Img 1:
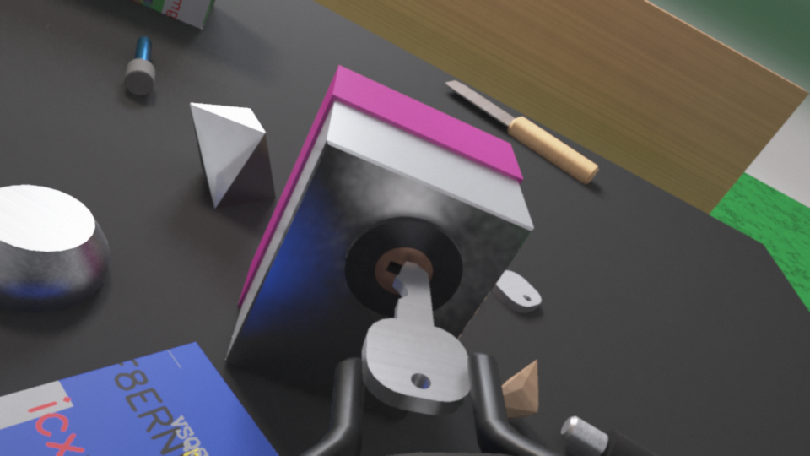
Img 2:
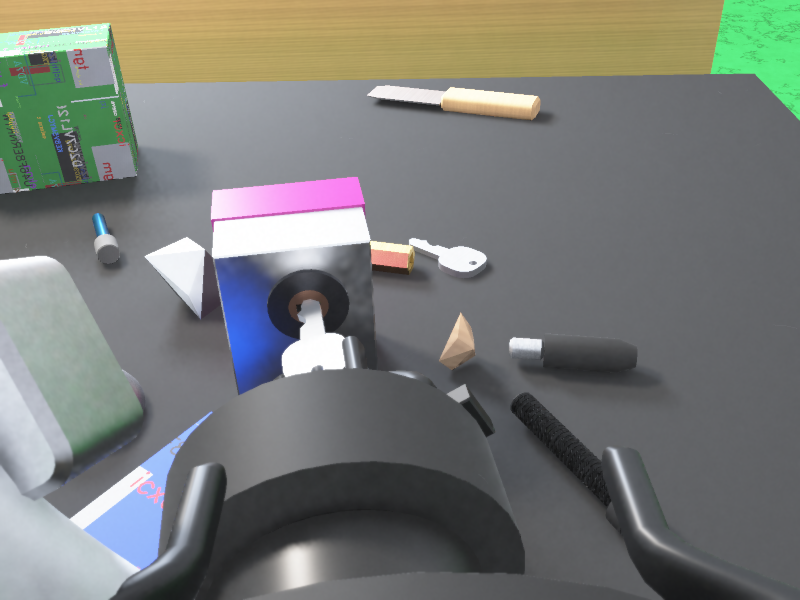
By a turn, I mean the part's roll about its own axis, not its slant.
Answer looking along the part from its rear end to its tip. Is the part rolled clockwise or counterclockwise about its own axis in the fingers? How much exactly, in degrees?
Clockwise, 19.2°
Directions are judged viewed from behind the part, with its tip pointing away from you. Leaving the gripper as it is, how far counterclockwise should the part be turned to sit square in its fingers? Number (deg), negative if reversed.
19.2
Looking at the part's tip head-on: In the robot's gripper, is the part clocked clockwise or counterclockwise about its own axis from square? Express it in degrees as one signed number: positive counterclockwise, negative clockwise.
19.2
